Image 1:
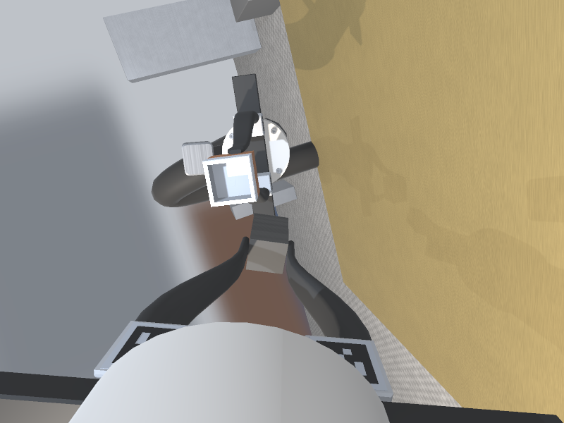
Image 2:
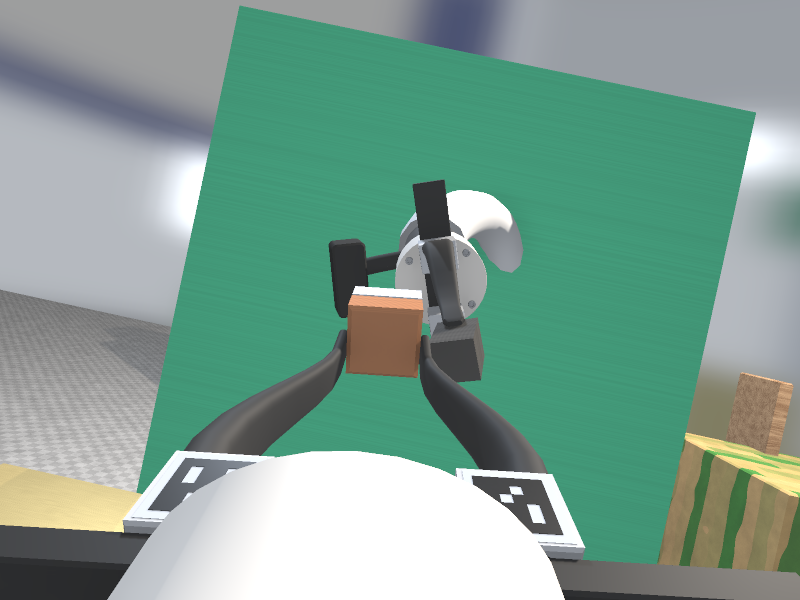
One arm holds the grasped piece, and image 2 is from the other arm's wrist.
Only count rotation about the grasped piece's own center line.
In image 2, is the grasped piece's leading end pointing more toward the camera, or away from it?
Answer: toward
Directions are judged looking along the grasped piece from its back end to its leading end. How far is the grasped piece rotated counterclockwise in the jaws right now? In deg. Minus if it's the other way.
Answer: -4.2
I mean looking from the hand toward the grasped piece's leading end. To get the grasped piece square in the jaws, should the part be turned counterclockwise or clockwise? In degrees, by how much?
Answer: counterclockwise, 4.2°
